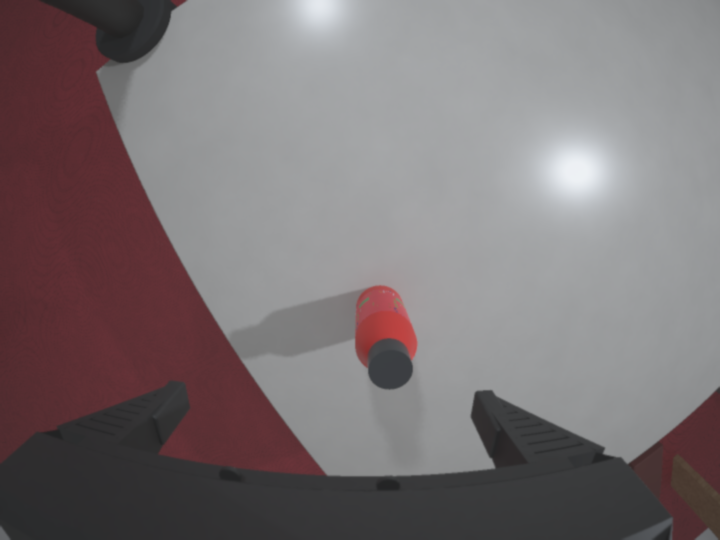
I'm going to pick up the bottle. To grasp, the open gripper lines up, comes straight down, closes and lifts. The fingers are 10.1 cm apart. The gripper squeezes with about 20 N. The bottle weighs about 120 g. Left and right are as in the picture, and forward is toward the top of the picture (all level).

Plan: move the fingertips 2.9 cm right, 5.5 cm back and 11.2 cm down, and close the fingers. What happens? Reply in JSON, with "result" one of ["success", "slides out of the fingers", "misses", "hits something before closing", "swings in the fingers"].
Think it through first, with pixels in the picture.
Open fingertips: (311, 381) and (458, 381)
Their height above the table: 10.8 cm
Way in: clear.
The fingers overlap it by 1.6 cm from their tips.
They meet a corner or a slope.
That's too steep for friction to hold.
Answer: {"result": "slides out of the fingers"}

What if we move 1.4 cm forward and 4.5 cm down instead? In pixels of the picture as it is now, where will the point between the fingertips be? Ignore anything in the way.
(332, 323)

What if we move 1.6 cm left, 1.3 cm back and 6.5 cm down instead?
(306, 357)
